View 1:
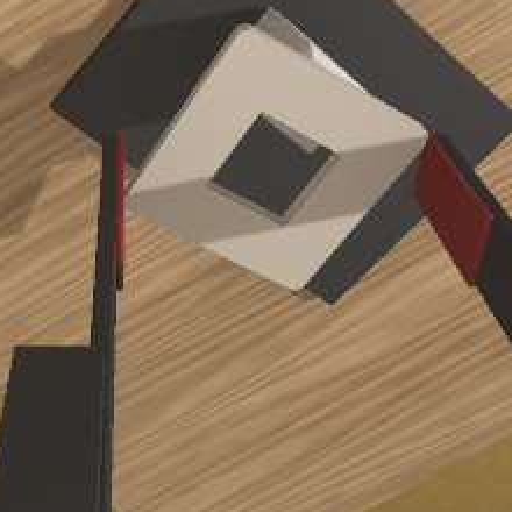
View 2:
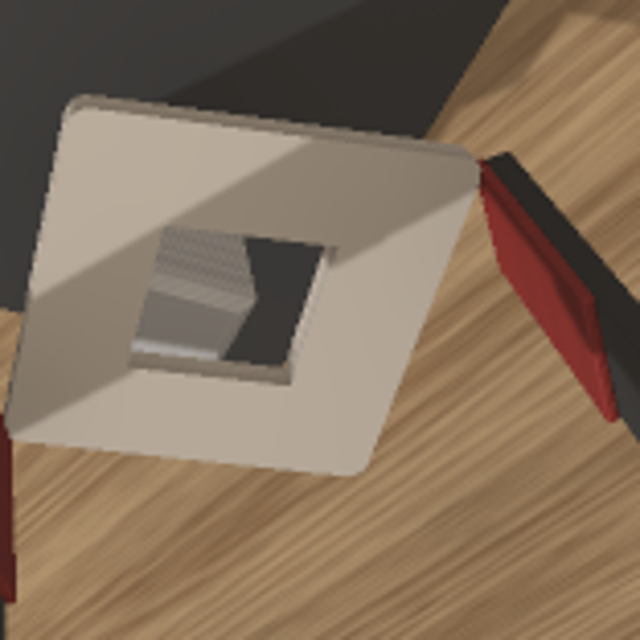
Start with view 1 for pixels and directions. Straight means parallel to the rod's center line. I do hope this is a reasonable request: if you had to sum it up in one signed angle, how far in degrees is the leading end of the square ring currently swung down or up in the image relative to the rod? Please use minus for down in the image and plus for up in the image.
+4°
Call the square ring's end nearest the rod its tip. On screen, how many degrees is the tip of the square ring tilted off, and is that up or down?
4°, up
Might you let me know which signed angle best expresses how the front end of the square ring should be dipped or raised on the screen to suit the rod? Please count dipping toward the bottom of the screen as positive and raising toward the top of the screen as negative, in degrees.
+4°
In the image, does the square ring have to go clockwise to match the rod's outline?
Yes.
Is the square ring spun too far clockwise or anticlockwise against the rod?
anticlockwise
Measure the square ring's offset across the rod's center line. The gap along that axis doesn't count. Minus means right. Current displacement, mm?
12.5 mm
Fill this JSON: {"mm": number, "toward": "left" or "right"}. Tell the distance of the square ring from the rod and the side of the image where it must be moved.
{"mm": 12.5, "toward": "right"}
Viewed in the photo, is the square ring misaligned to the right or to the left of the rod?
Left
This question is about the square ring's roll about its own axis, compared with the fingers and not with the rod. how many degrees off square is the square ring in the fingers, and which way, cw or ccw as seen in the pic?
31° cw
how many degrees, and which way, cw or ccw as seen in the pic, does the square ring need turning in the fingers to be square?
31° ccw
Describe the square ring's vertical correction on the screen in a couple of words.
Move it up
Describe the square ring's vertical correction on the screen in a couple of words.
Move it up
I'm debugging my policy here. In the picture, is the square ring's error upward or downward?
Downward
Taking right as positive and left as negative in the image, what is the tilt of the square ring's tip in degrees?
4°
